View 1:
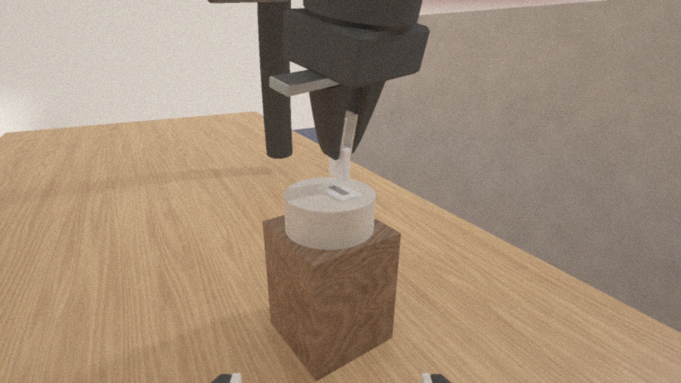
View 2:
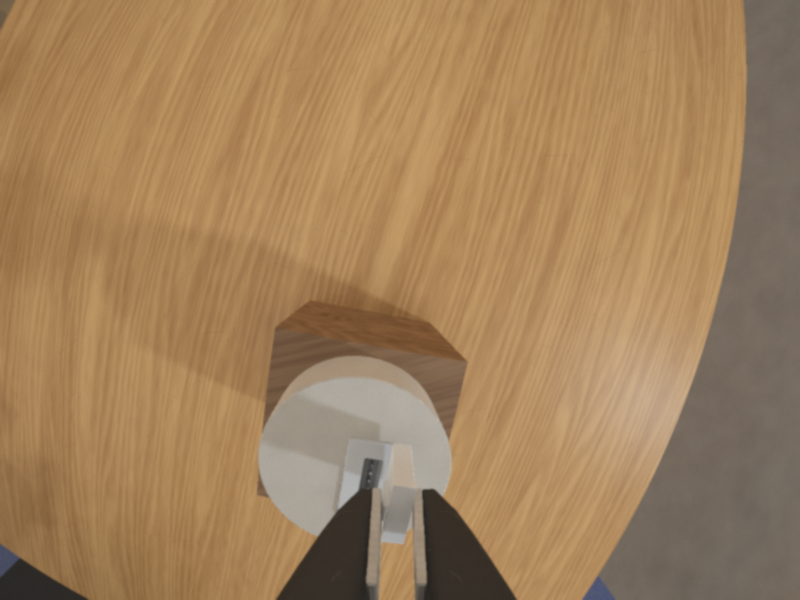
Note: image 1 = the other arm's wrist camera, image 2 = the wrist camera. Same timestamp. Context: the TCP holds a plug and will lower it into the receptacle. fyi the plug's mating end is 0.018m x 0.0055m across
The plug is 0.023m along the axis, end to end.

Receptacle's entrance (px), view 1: [338, 190]
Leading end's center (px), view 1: [338, 177]
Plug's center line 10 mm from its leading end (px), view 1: [339, 164]
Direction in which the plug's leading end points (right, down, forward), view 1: [-0.01, 0.88, 0.47]
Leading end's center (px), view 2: [397, 468]
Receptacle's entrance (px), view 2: [369, 483]
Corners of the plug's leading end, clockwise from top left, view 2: [393, 442], [411, 444], [401, 492], [383, 490]
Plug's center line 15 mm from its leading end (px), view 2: [398, 497]
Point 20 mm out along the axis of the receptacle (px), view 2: [370, 518]
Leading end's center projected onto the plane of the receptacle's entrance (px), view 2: [396, 460]
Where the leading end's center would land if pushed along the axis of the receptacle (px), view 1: [338, 183]
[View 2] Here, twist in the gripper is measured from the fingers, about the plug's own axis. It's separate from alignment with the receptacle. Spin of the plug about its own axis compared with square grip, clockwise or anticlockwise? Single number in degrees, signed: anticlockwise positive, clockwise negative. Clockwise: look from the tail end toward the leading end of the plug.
-10
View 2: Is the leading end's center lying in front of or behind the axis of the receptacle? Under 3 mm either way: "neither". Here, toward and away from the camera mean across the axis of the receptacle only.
In front
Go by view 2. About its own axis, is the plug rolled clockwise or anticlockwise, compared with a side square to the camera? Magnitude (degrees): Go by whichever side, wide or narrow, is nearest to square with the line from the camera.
11° clockwise
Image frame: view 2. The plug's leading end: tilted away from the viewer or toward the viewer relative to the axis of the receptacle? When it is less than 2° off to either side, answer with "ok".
Toward
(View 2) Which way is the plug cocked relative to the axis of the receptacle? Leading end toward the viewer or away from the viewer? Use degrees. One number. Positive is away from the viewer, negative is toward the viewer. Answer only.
-4
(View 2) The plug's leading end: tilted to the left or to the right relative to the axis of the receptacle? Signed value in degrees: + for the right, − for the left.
4
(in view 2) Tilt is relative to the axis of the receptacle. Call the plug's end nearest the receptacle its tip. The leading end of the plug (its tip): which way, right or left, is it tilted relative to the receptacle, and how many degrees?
Right, 4°
